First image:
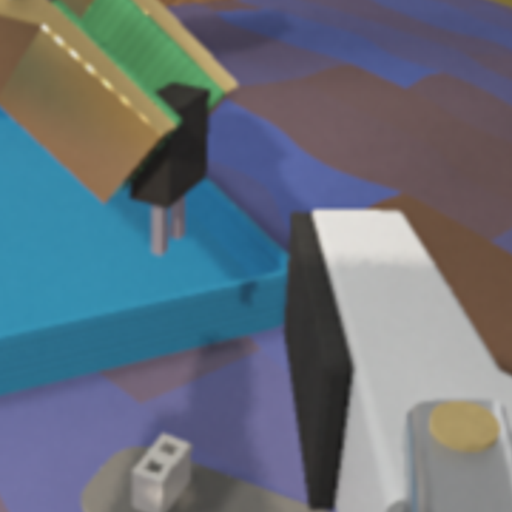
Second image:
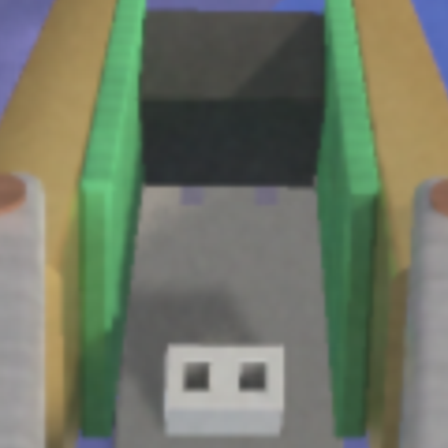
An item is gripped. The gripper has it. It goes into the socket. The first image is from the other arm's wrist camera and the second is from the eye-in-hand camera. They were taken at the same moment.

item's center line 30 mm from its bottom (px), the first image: (170, 114)
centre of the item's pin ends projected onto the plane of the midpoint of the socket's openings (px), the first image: (164, 457)

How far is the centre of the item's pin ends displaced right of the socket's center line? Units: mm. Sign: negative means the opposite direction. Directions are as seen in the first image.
1

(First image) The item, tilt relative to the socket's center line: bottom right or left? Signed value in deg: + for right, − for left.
0
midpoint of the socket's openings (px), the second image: (224, 375)
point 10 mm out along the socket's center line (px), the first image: (162, 428)
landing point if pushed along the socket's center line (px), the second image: (225, 370)
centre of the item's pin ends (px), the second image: (229, 194)
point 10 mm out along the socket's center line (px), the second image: (225, 353)

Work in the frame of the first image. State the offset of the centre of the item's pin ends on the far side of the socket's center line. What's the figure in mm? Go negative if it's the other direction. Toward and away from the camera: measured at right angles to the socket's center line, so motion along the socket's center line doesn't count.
0
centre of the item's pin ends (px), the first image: (168, 243)
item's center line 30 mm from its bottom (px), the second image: (233, 72)
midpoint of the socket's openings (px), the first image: (162, 456)
